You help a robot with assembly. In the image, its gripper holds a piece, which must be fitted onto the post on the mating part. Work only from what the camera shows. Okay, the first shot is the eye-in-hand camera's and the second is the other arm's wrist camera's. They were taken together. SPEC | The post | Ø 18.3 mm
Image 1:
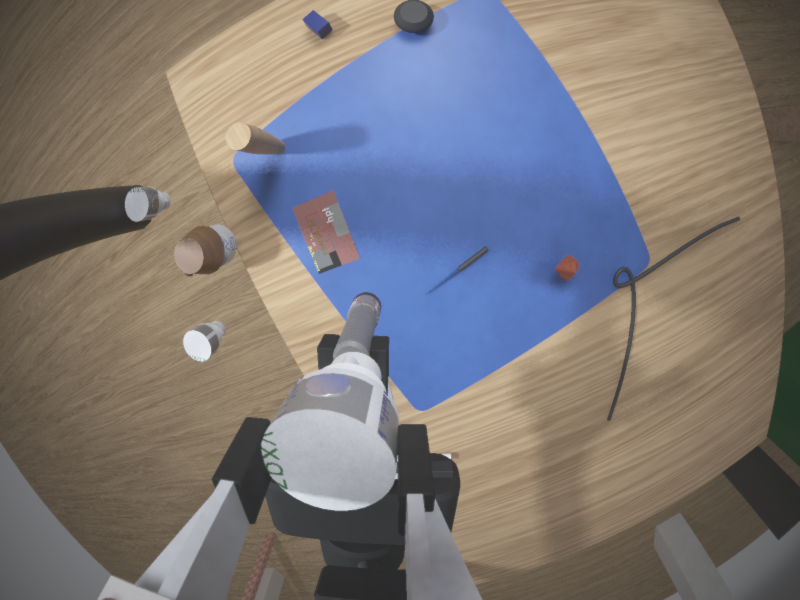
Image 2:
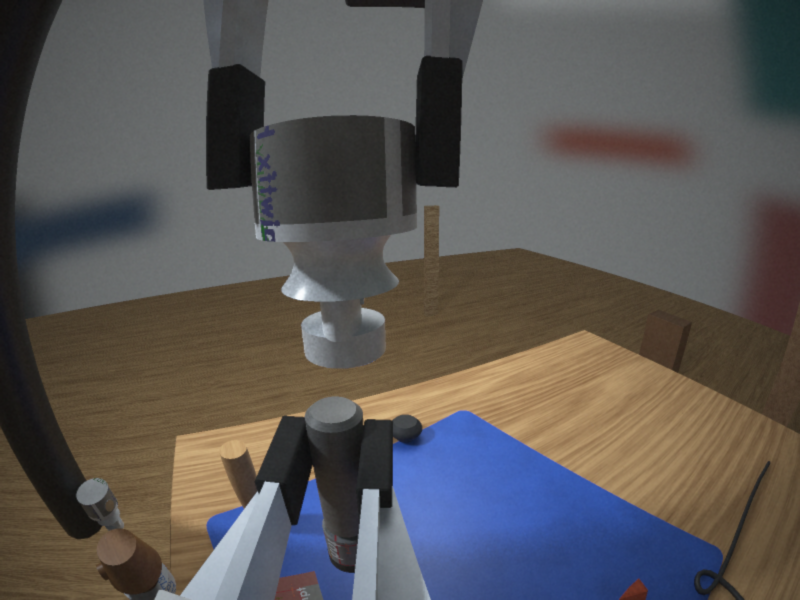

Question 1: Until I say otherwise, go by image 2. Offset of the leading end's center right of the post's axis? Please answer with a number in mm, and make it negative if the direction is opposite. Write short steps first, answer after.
Leading end at [345, 349], post at [333, 409]
Gap along the axis ≈ 19.8 mm
Pushed straight on, it lands at [349, 406]
Its miss has a component of 16.3 px right
Scale that way ≈ 3.22 px/mm
Offset = 16.3 / 3.22 = 5.1 mm
Final answer: 5.1
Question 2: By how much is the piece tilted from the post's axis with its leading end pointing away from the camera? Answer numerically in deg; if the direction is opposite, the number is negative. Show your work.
If it were straight, the piece would be seen about 64° from end-on
It's seen about 65° from end-on
Its rear end leans 65 - 64 = 1° away from the camera, so its leading end points towards the camera
Final answer: -1
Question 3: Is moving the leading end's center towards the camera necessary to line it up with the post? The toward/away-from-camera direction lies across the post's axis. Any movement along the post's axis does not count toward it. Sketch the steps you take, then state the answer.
Image 2: leading end at [345, 349], post at [333, 409]
Image 1: leading end at [355, 375], post at [350, 359]
Let g be the gap along the axis, d the offset away from image 2's camera, and s the offset to the right in image 2
s ≈ 5.1 mm
In image 2 it looks 16.6 mm out along the axis: 0.81 g + 0.58 d - 0.02 s = 16.6
In image 1 it looks 6.4 mm out along the axis: 0.46 g - 0.79 d - 0.4 s = 6.4
Solving: g = 20.0 mm, d = 0.9 mm
Final answer: yes
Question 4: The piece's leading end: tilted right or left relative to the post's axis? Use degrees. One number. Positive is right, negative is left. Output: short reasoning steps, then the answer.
Leading end at [345, 349]
50 mm back along its center line: [333, 169]
If it were straight, that would be at [338, 168]
The difference has a component of 4.8 px left
At about 3.93 px/mm, that's 4.8 / 3.93 = 1.2 mm
Its rear end leans asin(1.2 / 50) = 1° that way, so its leading end points right
Final answer: 1
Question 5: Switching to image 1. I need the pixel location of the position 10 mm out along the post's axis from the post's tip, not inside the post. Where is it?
[347, 368]
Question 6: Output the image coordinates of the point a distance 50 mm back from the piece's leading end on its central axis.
[332, 446]
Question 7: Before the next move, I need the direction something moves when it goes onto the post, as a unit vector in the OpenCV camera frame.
[0.02, -0.28, 0.96]
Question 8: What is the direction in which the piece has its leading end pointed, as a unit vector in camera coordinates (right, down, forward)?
[0.05, -0.26, 0.96]
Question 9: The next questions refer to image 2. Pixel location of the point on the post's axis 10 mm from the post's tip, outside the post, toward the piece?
[330, 381]
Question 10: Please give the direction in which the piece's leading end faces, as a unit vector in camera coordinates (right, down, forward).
[0.03, 0.96, 0.29]
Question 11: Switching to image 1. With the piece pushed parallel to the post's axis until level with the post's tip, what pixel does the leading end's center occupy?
[360, 356]
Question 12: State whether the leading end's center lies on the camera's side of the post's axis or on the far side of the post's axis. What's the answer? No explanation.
camera's side
